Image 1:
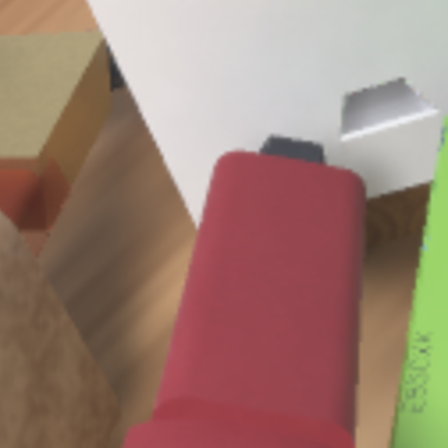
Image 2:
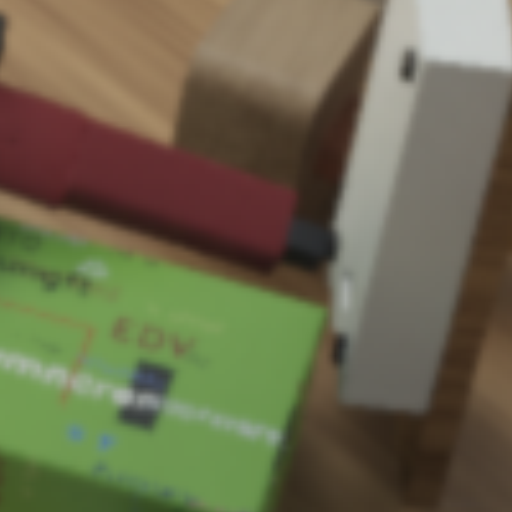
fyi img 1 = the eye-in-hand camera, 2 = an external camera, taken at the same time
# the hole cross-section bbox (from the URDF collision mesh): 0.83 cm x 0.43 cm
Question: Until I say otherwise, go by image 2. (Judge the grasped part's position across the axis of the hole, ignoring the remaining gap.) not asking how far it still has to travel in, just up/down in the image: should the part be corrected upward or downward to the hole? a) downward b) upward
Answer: a

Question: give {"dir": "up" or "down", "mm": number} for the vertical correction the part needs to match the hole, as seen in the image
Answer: {"dir": "down", "mm": 5.3}

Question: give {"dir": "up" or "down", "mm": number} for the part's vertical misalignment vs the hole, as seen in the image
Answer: {"dir": "up", "mm": 5.3}

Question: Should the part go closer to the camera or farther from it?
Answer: Closer

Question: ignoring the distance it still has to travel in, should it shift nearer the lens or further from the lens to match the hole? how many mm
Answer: nearer the lens, 6.6 mm

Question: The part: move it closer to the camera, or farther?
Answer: Closer

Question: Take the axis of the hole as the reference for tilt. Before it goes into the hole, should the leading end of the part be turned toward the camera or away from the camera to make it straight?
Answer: toward

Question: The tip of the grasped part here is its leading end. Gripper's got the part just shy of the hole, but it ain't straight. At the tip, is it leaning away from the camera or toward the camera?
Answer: Away

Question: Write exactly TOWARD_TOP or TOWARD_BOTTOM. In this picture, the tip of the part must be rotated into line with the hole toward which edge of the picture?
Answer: TOWARD_TOP

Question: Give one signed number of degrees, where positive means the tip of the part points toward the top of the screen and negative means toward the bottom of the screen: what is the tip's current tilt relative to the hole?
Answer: -12

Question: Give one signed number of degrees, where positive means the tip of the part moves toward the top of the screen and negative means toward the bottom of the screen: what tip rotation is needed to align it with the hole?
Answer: 12
